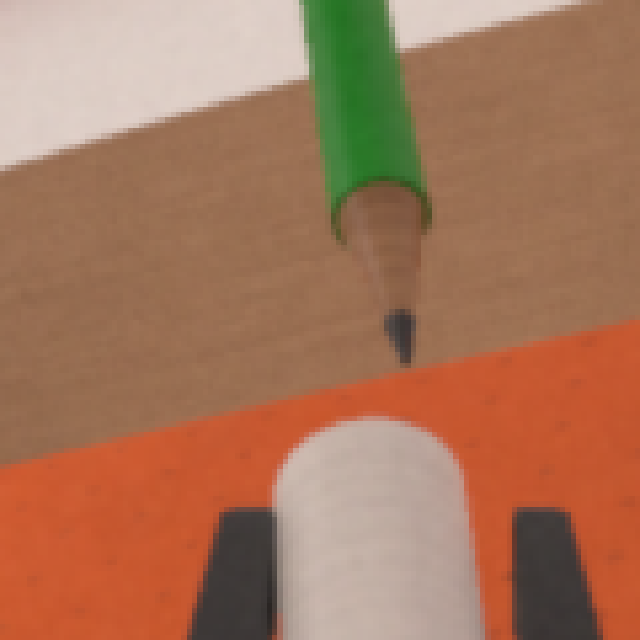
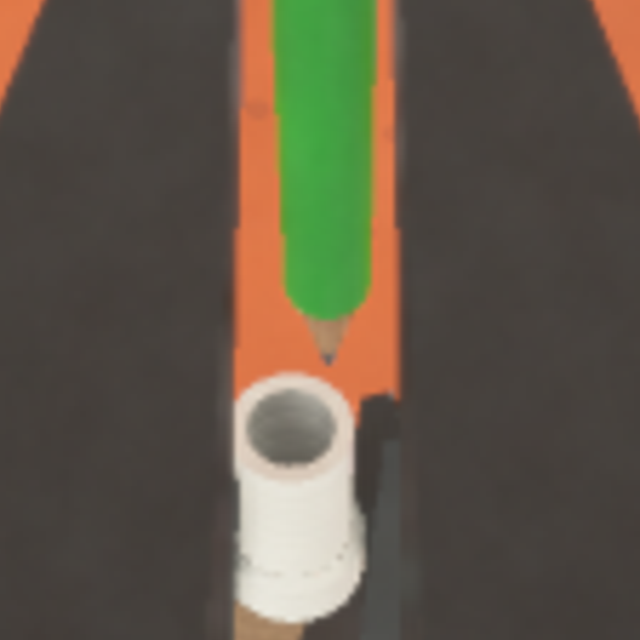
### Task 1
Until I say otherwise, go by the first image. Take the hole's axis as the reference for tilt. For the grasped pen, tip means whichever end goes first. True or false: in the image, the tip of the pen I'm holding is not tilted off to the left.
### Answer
True

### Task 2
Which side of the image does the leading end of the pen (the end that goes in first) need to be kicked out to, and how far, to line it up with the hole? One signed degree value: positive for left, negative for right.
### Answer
2°

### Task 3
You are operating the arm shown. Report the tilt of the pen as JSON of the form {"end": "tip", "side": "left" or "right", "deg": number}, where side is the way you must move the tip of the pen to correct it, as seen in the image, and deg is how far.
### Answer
{"end": "tip", "side": "left", "deg": 2}

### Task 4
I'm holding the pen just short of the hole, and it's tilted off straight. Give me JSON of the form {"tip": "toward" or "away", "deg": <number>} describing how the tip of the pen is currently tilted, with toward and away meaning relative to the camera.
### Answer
{"tip": "away", "deg": 5}

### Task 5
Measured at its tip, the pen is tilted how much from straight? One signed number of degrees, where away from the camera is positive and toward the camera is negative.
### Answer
+5°

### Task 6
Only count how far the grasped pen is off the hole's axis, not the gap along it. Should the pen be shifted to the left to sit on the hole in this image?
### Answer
Yes

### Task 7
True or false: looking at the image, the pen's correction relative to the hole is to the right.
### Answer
False

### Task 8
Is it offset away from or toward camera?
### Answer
Toward

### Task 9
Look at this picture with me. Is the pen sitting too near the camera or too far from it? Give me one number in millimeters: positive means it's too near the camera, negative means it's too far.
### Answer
+1.2 mm
